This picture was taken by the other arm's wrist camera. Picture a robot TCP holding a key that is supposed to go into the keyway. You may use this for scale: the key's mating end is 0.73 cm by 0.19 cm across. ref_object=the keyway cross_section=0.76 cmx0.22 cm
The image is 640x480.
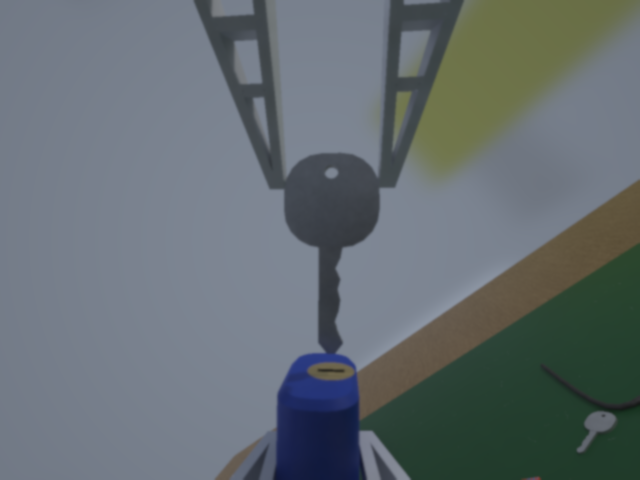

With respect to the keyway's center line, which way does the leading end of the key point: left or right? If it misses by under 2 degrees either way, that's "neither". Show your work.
Leading end at (331, 353)
50 mm back along its center line: (331, 179)
If it were straight, that would be at (331, 179)
The difference has a component of 0.0 px left
At about 3.39 px/mm, that's 0.0 / 3.39 = 0.0 mm
Its back end leans asin(0.0 / 50) = 0° that way
So: neither
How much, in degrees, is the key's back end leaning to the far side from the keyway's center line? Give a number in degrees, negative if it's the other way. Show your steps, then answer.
Leading end at (331, 353)
50 mm back along its center line: (331, 179)
If it were straight, that would be at (331, 179)
The difference has a component of 0.0 px to the near side
At about 0.9 px/mm, that's 0.0 / 0.9 = 0.0 mm
Its back end leans asin(0.0 / 50) = 0° that way
So: 0
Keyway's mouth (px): (331, 370)
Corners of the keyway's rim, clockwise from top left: (318, 368), (344, 369), (344, 372), (317, 371)
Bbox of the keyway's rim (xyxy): [317, 368, 344, 372]
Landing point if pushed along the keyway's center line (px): (331, 370)
